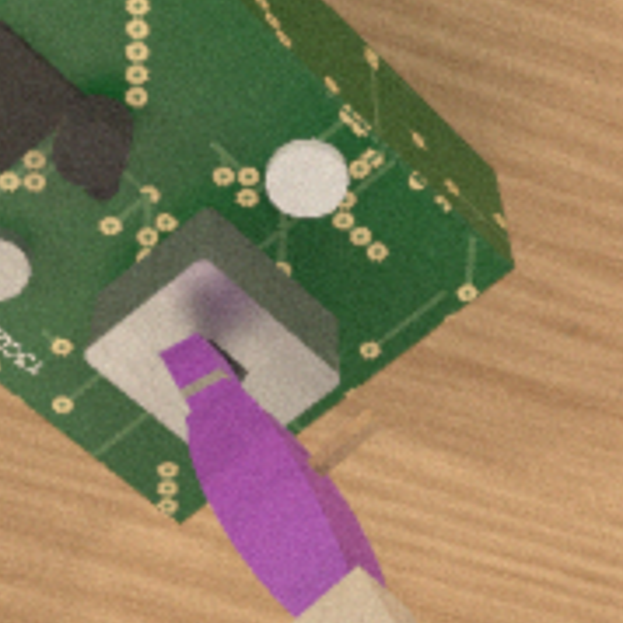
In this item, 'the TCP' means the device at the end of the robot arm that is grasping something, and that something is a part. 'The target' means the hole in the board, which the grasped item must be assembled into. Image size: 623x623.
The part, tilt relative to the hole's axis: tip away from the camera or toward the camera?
toward

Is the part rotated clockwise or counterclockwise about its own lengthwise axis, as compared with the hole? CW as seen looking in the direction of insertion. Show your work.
Across its tip, its midline runs from [178, 370] to [210, 343]
Matched to the hole, that would run from [180, 371] to [208, 342]
So it's rolled about 10° clockwise
Answer: clockwise

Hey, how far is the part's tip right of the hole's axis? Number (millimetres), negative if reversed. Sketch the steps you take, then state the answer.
Tip at [194, 356], hole at [213, 367]
Gap along the axis ≈ 3.0 mm
Pushed straight in, it lands at [196, 336]
Its miss has a component of 20.2 px left
Scale that way ≈ 11.04 px/mm
Offset = 20.2 / 11.04 = 1.8 mm
Answer: -1.8

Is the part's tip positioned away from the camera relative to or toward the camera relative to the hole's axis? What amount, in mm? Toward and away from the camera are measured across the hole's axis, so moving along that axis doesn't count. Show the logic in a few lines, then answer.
Tip at [194, 356], hole at [213, 367]
Gap along the axis ≈ 3.0 mm
Pushed straight in, it lands at [196, 336]
Its miss has a component of 30.3 px toward the camera
Scale that way ≈ 9.03 px/mm
Offset = 30.3 / 9.03 = 3.4 mm
Answer: toward, 3.4 mm

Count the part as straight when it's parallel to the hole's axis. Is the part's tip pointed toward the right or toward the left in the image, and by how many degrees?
Toward the left, 26°

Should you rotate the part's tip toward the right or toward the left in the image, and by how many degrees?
Toward the right, 26°
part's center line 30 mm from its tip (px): [342, 608]
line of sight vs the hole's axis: 37°
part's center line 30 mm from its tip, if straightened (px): [168, 608]
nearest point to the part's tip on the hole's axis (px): [212, 388]
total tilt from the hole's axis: 26°
